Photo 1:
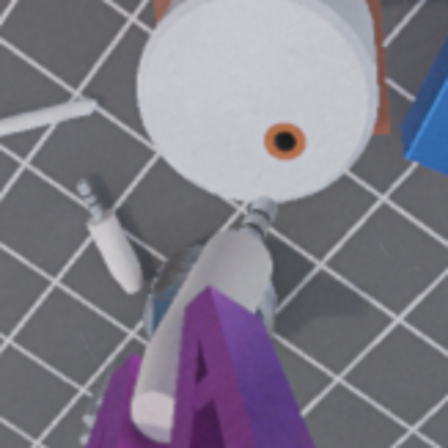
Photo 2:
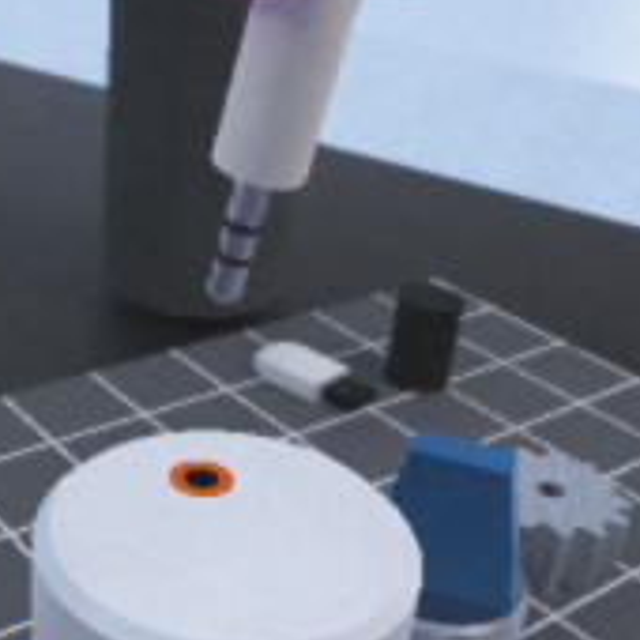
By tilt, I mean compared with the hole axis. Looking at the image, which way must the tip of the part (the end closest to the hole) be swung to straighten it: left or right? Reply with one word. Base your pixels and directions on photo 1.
left

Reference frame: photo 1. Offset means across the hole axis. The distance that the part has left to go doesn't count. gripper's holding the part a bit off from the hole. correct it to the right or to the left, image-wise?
to the right

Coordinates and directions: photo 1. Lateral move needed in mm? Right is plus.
1.3 mm

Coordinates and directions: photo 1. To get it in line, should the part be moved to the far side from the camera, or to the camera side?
To the far side from the camera, 2.4 mm.
